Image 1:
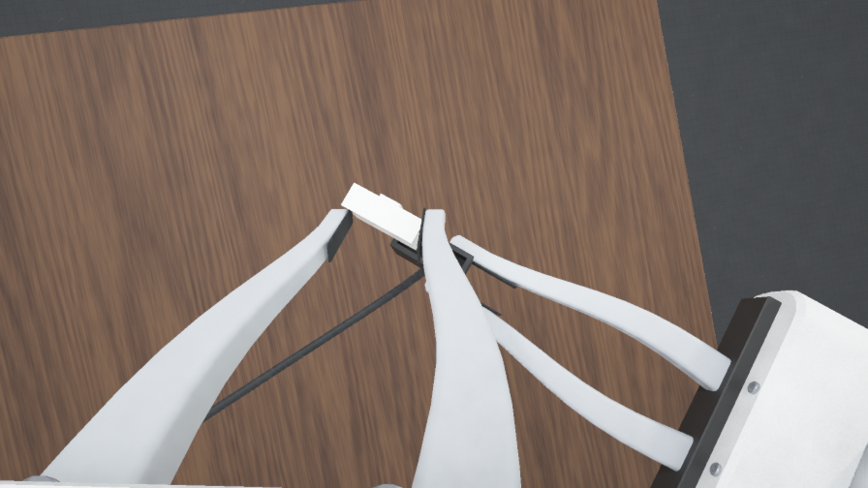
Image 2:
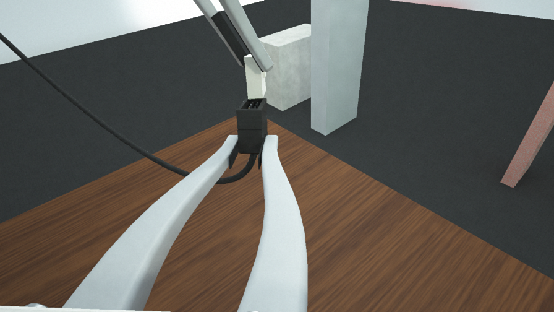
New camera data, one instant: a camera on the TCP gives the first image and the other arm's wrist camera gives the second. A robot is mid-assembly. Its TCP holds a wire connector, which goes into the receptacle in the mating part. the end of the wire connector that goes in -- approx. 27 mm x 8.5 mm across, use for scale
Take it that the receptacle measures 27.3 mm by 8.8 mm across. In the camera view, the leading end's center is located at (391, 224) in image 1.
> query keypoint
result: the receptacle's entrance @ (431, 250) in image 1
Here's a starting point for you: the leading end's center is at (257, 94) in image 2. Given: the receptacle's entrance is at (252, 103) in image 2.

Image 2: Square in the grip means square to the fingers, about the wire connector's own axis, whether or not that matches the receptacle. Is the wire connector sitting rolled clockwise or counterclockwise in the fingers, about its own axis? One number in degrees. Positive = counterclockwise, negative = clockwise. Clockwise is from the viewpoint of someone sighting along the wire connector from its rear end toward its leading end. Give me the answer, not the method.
-29

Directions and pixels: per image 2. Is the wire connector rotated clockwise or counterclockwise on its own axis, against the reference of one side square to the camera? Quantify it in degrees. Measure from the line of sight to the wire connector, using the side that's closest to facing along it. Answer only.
Clockwise, 6 deg

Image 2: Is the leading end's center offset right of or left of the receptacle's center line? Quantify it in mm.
Right, 3.1 mm

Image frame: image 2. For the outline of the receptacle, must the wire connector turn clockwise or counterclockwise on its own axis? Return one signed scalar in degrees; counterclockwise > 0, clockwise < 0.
-1

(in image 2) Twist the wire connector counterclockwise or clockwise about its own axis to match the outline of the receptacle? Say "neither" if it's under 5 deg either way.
neither

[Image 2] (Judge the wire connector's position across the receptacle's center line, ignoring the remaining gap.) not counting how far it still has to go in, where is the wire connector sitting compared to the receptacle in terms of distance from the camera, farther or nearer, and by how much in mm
farther, 18.6 mm
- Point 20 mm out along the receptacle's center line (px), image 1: (429, 241)
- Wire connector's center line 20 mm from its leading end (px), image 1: (383, 214)
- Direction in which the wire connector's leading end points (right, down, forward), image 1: [0.05, 0.14, 0.99]
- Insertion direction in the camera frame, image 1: [0.03, 0.18, 0.98]
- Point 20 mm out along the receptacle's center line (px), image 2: (250, 65)
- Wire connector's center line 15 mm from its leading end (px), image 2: (255, 69)
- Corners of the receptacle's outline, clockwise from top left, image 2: (248, 98), (262, 98), (257, 108), (240, 108)
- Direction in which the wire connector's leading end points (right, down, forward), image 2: [0.06, 0.93, 0.37]
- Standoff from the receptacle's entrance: 1.4 mm
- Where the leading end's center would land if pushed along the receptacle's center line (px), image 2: (257, 97)
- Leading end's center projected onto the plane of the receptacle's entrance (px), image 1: (392, 225)

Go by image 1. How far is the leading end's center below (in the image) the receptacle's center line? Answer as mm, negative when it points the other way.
-10.2

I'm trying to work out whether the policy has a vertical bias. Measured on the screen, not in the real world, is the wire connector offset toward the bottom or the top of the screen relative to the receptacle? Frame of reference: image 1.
Top
